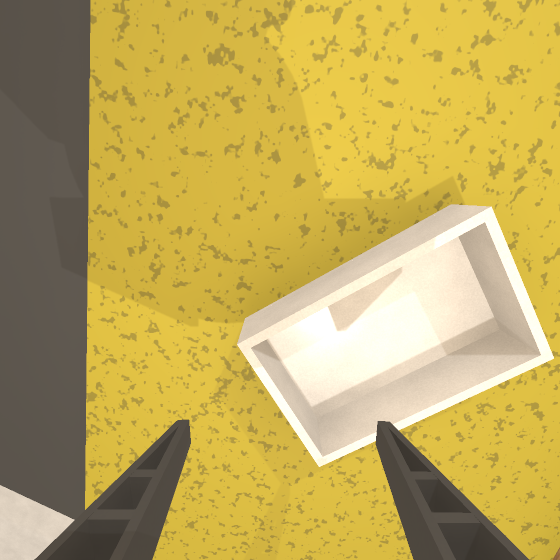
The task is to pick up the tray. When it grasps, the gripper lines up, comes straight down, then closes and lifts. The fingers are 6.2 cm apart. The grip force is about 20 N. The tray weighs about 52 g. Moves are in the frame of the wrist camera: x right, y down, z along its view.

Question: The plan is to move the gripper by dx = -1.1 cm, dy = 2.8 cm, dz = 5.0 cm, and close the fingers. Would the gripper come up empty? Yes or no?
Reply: Yes

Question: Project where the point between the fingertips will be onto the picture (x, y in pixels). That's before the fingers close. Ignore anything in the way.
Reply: (259, 441)

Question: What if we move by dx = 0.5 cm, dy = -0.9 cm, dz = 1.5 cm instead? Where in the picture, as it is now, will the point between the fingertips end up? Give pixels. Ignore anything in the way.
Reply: (295, 391)

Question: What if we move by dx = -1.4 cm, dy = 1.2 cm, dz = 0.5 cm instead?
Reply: (242, 458)

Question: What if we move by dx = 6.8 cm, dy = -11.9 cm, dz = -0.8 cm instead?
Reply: (503, 56)

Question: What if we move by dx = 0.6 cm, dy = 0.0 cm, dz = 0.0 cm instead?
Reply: (299, 432)

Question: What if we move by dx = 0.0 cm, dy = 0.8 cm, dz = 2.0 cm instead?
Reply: (282, 429)

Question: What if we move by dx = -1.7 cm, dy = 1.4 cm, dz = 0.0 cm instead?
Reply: (233, 474)
